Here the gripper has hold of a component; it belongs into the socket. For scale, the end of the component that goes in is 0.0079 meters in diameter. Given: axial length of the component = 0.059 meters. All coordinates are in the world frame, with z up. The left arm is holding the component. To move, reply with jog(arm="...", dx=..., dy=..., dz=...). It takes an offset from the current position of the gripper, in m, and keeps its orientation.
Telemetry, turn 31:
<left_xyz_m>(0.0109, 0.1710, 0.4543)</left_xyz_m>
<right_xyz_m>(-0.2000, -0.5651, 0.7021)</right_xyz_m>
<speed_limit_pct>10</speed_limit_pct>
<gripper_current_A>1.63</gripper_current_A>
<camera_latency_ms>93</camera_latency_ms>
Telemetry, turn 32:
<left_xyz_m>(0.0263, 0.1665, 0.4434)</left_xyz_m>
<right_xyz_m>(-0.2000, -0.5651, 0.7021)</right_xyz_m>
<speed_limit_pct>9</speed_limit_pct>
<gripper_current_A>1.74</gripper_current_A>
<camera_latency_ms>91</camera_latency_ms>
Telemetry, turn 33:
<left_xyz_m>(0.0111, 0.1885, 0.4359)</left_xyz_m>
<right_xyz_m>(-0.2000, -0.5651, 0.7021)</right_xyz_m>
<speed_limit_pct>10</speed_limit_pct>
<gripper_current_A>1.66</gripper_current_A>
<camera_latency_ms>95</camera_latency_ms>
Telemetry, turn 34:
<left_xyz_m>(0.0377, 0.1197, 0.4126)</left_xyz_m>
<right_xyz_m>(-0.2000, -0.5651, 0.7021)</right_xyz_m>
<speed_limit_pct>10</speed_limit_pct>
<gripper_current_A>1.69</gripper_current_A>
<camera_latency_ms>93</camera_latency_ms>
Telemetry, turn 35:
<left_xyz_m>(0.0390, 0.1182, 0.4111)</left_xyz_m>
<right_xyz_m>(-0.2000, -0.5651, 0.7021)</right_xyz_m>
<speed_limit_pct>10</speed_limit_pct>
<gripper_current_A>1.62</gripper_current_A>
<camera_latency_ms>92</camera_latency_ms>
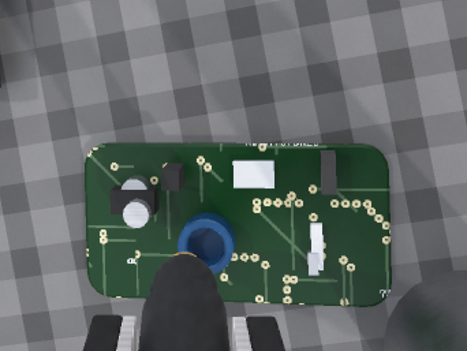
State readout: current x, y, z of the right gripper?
(-0.2000, -0.5651, 0.7021)
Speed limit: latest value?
10%
